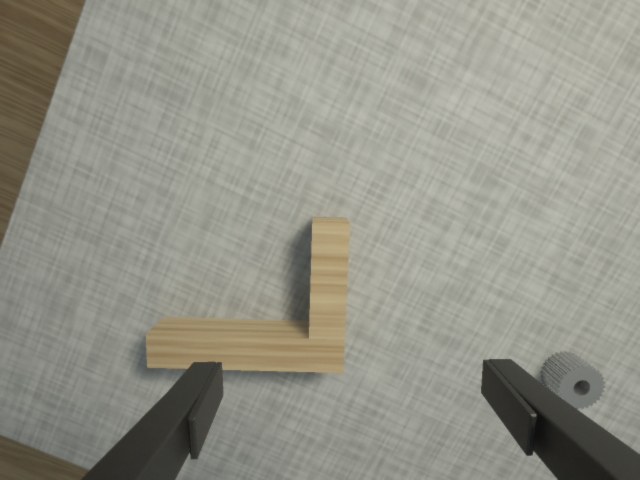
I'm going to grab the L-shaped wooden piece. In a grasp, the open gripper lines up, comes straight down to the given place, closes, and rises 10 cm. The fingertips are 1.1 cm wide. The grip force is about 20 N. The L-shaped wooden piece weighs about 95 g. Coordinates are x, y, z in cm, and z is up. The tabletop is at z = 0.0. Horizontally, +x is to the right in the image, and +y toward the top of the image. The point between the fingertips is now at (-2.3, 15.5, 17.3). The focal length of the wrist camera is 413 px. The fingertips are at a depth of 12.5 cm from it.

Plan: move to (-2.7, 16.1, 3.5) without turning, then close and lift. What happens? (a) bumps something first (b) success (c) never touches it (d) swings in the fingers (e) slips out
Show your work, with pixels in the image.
Open fingertips: (265, 258) and (389, 257)
Their height above the table: 3.5 cm
Way in: clear.
Between the pads: nothing. They close 0.3 cm short of it.
Answer: c

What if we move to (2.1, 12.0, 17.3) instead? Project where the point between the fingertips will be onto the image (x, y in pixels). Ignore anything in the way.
(488, 479)

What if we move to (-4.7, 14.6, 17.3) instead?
(272, 404)

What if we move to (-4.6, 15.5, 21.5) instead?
(251, 479)

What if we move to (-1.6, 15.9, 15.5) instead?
(365, 339)

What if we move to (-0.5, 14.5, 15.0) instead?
(396, 371)

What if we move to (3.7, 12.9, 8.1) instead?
(448, 335)

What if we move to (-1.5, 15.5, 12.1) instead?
(359, 315)

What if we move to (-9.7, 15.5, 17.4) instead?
(104, 379)
